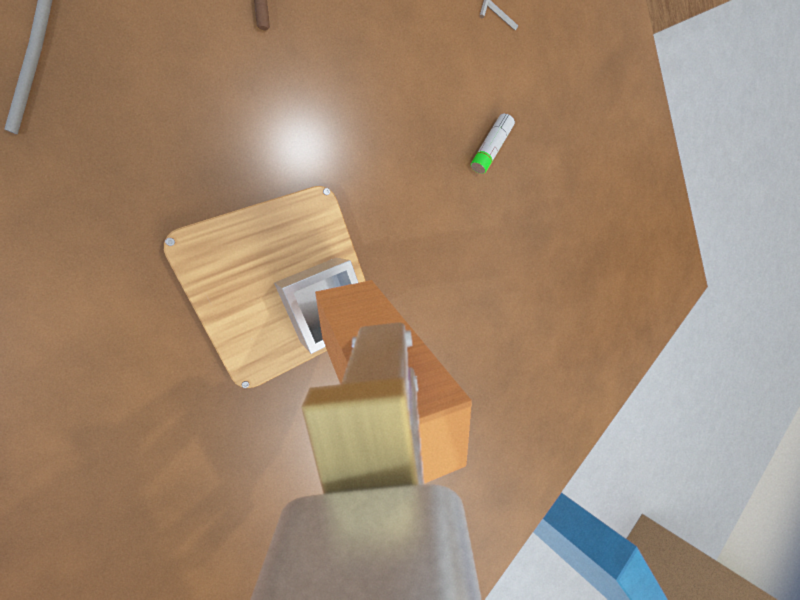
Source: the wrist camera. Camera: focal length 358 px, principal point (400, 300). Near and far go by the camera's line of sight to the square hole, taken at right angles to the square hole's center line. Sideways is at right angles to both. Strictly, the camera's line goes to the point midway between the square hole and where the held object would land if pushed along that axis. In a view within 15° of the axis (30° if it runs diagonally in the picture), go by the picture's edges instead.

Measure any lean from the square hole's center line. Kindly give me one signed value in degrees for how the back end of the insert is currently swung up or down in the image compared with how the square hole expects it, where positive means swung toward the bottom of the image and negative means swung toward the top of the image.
+16°
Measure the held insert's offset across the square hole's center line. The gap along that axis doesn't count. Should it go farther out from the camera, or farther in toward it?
Farther in toward the camera, 1.2 mm.
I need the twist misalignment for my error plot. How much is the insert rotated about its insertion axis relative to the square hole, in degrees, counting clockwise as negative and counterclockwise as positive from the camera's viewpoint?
-10°
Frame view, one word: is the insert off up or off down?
up
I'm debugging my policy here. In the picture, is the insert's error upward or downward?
Upward
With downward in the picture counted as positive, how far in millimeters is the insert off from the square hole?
-2.9 mm
